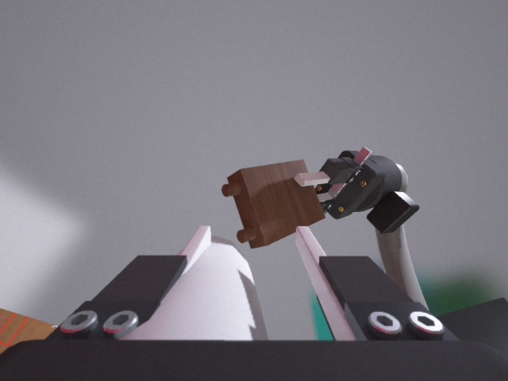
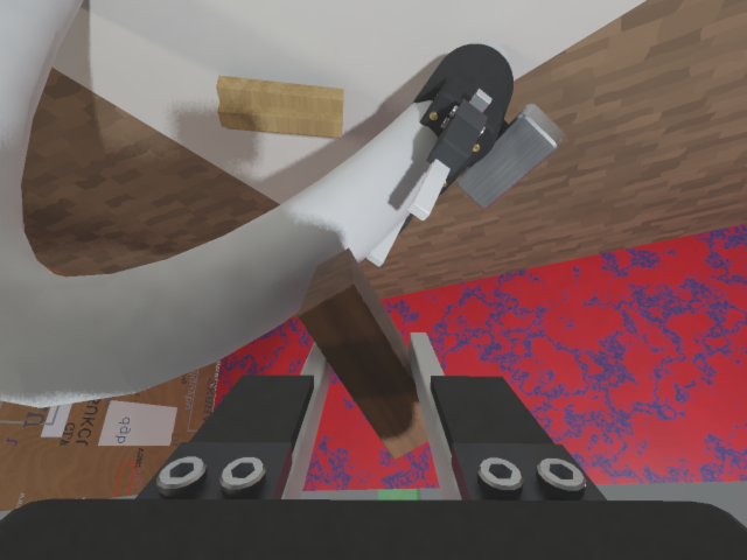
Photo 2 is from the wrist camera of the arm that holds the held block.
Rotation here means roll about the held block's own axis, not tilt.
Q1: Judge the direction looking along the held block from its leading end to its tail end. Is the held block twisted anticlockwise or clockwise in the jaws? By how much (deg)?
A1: clockwise, 30°
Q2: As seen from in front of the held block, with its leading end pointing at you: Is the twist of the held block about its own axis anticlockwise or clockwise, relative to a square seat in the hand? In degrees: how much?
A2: clockwise, 30°
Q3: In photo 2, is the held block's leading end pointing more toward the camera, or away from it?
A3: away
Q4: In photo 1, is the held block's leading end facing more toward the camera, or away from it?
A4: toward
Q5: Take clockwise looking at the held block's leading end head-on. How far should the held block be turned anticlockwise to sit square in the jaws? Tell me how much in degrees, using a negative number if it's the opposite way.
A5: 30
